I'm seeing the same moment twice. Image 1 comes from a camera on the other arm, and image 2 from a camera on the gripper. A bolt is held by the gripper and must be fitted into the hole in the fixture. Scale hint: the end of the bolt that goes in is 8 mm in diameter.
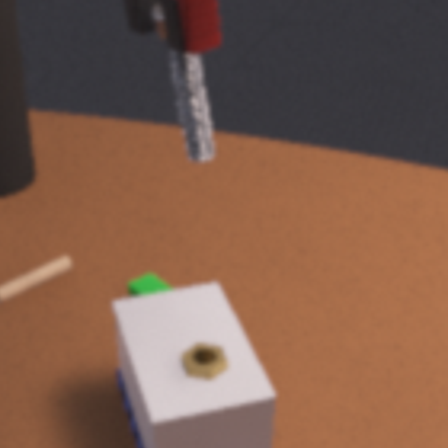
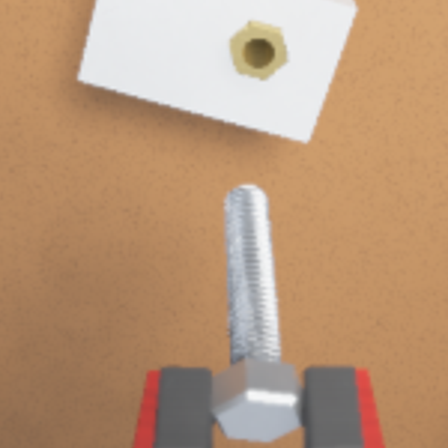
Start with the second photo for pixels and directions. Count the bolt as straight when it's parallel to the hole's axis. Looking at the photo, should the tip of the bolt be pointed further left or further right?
It should be pointed further right.
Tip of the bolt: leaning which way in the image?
Left
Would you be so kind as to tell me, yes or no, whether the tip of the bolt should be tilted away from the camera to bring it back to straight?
Yes
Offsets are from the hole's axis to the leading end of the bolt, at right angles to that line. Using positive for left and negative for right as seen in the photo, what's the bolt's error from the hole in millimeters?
+2.7 mm
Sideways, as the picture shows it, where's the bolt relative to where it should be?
Too far left
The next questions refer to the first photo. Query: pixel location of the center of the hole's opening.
(204, 356)
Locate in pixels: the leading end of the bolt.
(201, 155)
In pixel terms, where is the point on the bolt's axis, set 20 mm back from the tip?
(191, 96)
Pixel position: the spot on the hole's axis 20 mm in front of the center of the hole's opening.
(203, 311)
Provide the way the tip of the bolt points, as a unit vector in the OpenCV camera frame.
[0.12, 0.66, 0.74]
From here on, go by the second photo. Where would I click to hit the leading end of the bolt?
(246, 199)
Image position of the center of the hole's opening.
(258, 53)
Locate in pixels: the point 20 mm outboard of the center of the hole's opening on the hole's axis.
(258, 83)
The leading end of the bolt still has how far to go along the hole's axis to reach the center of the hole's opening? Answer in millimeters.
75.8 mm
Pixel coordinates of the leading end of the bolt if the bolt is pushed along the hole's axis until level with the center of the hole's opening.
(248, 48)
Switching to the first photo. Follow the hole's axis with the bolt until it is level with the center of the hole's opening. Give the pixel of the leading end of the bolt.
(203, 350)
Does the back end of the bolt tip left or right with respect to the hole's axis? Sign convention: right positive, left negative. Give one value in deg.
-7
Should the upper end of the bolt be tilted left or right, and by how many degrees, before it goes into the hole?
Right, 7 degrees
